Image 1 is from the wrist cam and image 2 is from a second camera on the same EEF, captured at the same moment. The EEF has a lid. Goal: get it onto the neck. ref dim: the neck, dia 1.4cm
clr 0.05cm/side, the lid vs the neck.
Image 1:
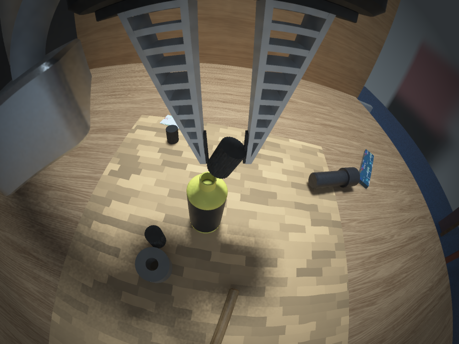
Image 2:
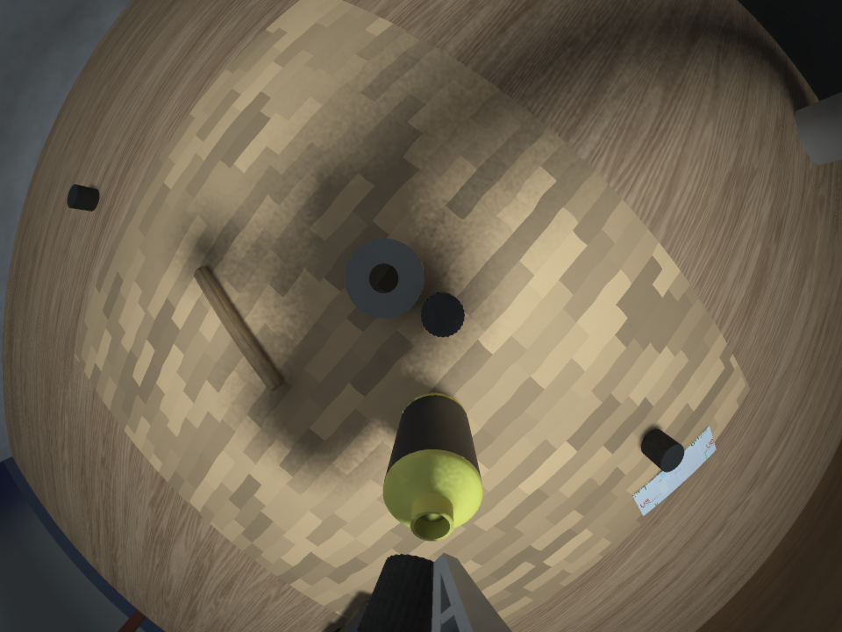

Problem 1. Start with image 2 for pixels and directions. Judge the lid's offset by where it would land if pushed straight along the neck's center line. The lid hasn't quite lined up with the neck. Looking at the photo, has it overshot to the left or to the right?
It has overshot to the left.
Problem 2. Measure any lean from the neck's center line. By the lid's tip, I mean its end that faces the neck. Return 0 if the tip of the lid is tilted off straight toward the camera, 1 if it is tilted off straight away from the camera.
0
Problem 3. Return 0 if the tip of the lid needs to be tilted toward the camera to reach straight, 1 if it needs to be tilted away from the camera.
1
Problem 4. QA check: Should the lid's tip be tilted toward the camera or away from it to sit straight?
The tip should be tilted 15° away from the camera.
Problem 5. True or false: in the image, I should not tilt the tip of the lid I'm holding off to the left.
False
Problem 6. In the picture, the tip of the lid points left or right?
right
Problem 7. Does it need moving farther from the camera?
No.
